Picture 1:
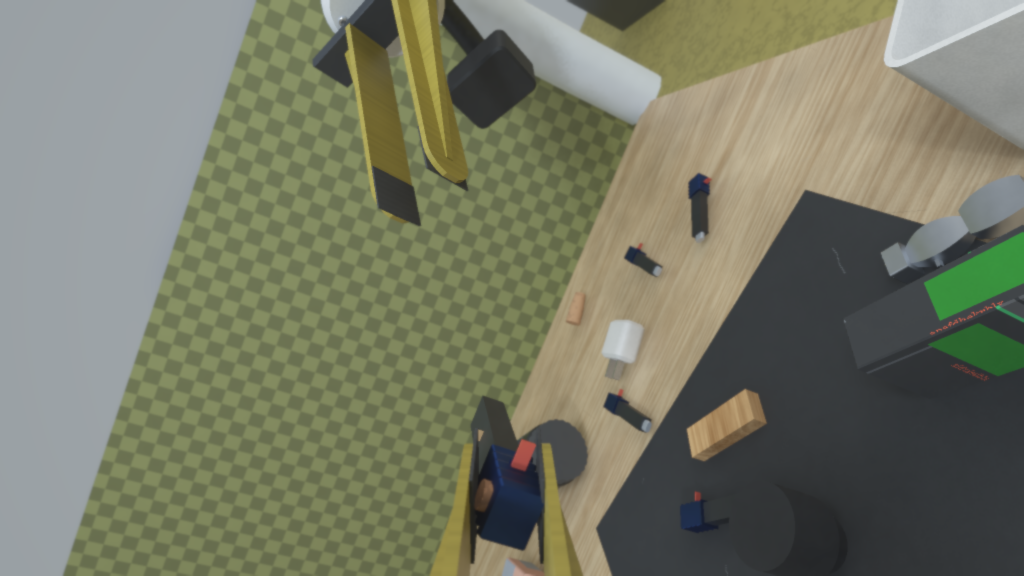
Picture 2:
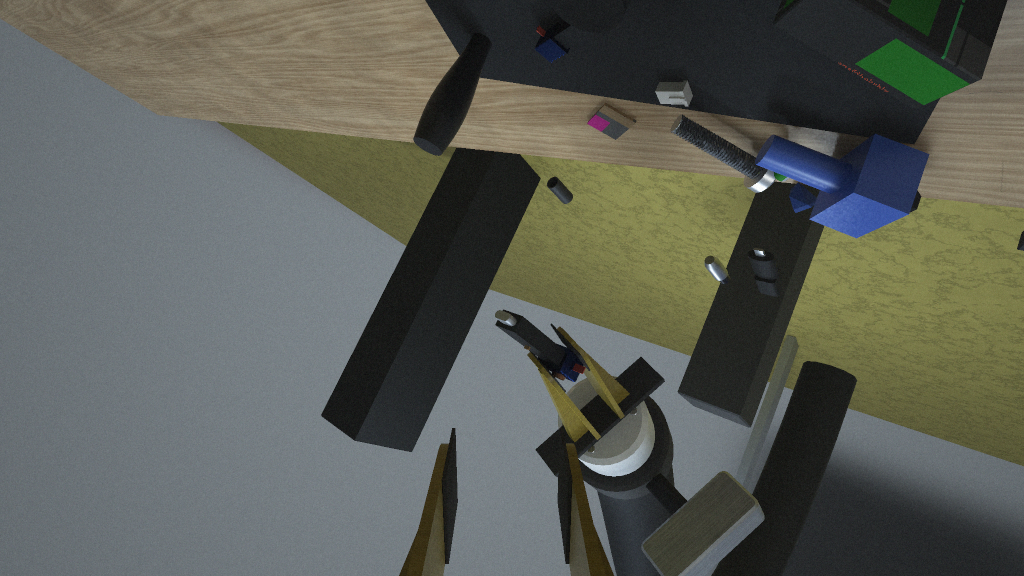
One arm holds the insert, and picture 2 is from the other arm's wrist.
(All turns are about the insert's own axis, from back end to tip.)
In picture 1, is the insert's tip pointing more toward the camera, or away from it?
away
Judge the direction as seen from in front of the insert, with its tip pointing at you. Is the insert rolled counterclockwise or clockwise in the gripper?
counterclockwise
